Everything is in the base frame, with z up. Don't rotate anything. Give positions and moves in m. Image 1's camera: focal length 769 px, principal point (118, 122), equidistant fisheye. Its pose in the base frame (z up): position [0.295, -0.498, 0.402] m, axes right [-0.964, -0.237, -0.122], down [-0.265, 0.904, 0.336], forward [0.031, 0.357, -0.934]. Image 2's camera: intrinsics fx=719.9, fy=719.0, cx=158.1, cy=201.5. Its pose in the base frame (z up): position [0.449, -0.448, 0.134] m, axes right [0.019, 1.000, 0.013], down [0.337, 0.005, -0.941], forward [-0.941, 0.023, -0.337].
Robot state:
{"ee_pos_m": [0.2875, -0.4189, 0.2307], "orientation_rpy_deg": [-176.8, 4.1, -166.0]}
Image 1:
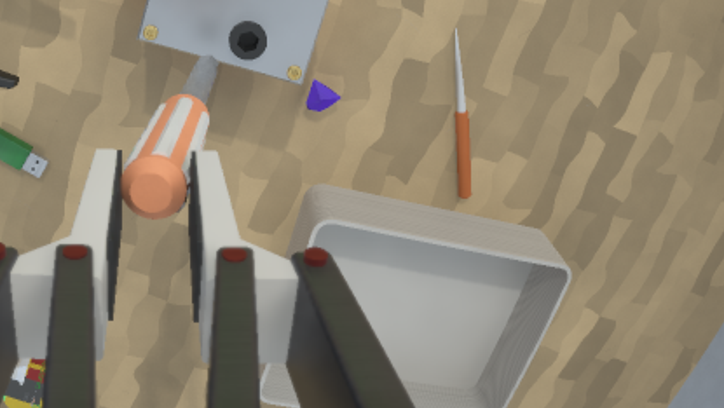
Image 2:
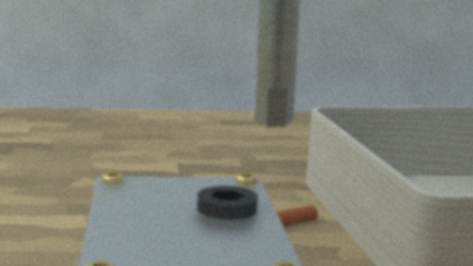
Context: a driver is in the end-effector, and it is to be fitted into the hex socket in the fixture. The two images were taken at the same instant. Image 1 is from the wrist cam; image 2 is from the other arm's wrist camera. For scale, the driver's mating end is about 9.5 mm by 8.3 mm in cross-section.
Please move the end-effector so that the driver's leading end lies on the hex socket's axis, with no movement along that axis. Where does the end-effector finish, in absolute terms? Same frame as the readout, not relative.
[0.2715, -0.4276, 0.2307]
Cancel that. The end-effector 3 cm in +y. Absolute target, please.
[0.2875, -0.3889, 0.2307]
